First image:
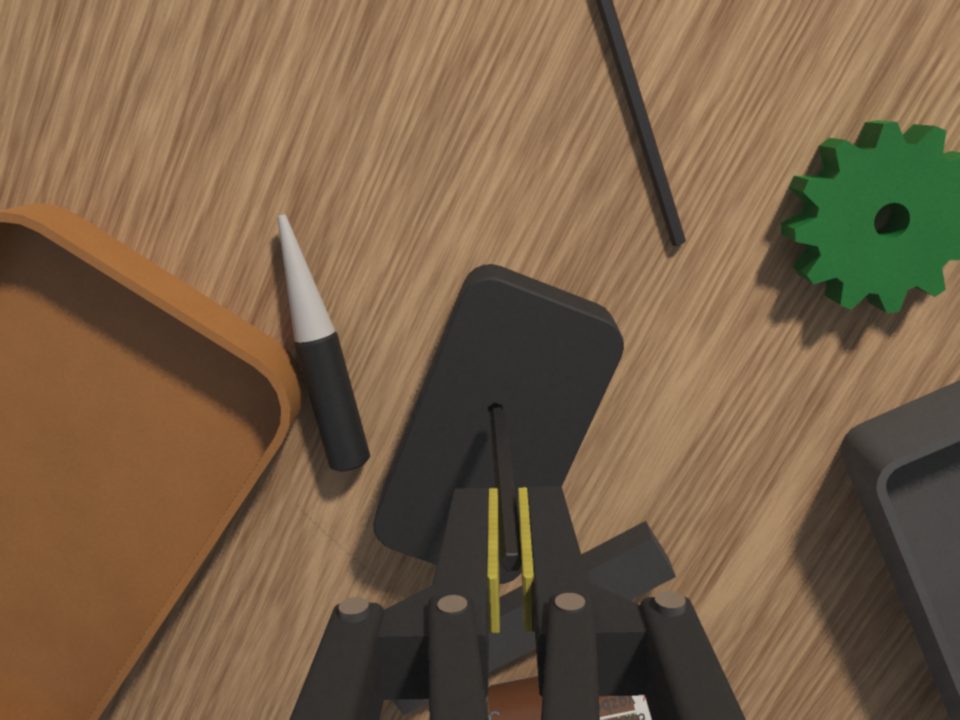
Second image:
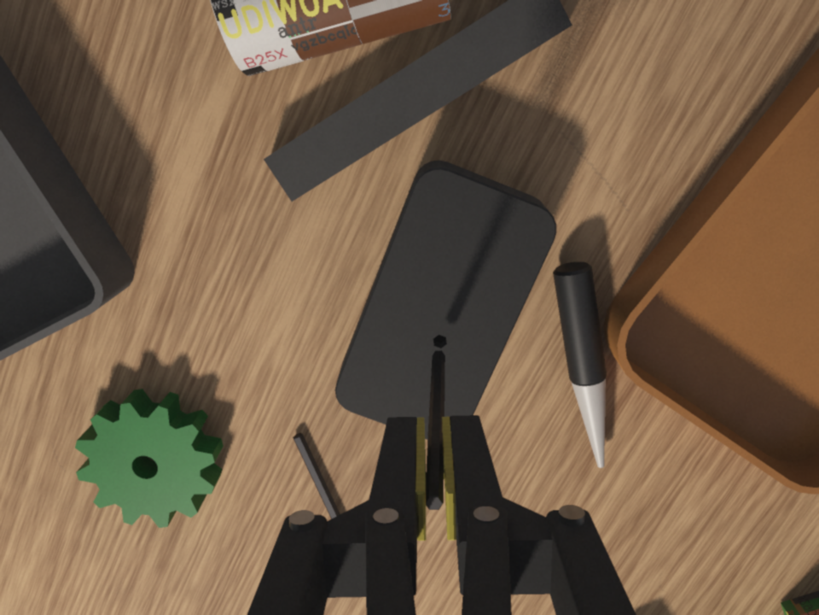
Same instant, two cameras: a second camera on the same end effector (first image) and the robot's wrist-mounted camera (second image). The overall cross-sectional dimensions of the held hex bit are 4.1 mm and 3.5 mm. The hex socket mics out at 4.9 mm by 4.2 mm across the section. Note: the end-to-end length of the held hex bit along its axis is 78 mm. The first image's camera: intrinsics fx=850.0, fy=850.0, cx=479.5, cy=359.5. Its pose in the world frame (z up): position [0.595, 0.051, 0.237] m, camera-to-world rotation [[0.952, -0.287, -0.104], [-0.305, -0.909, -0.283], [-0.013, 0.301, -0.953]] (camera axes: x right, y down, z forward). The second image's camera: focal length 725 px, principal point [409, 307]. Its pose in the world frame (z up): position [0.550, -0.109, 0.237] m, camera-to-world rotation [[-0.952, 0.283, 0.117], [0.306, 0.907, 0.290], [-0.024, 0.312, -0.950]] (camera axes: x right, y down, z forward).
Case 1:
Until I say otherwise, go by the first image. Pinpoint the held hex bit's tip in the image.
[497, 413]

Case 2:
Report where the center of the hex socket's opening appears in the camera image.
[495, 410]

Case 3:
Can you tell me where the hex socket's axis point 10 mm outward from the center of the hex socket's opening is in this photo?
[495, 423]

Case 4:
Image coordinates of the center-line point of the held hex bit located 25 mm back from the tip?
[501, 449]

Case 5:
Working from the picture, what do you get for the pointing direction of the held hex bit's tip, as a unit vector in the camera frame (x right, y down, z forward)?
[-0.01, -0.28, 0.96]

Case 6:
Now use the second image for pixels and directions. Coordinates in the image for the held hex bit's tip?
[438, 355]

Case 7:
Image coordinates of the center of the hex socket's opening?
[440, 341]

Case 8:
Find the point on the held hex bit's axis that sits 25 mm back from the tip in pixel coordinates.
[437, 390]

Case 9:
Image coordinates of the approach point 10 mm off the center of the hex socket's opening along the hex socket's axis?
[440, 353]

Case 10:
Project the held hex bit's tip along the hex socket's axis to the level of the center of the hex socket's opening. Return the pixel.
[438, 346]

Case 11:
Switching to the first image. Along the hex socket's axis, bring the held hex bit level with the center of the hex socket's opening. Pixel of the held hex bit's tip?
[497, 404]

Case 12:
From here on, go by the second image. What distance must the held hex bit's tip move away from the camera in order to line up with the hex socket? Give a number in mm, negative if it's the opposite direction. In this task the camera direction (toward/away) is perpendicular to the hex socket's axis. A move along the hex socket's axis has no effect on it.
-1.8

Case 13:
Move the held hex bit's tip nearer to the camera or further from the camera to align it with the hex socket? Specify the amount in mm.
1.8 mm nearer

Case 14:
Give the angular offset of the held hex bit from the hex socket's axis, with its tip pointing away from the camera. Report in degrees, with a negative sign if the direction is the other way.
-1

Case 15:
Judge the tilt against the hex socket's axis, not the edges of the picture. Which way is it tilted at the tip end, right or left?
right

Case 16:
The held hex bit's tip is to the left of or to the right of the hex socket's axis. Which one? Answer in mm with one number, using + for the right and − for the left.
-0.6

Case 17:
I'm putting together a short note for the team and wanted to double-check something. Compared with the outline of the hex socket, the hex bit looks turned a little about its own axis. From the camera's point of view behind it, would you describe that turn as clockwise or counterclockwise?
Counterclockwise
